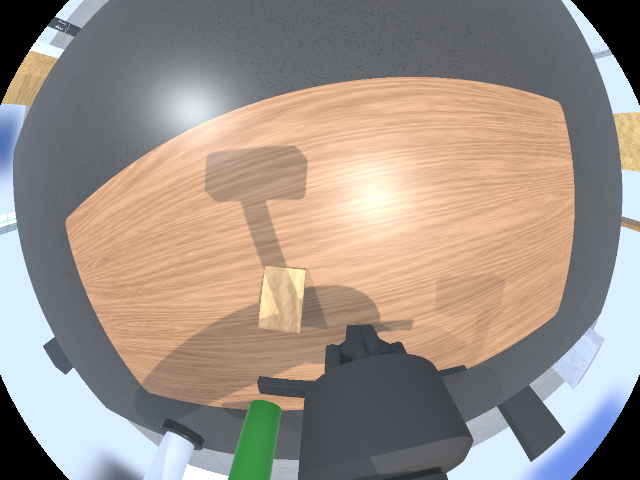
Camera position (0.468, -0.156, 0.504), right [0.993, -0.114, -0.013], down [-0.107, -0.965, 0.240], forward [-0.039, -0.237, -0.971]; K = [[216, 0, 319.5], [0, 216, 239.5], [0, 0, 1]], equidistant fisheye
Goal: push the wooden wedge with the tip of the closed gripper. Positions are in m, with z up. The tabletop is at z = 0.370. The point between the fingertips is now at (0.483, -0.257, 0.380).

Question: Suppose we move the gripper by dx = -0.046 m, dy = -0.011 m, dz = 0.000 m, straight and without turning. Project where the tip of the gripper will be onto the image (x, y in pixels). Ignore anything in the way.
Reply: (297, 348)

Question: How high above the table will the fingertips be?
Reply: 0.010 m

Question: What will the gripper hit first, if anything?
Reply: Nothing
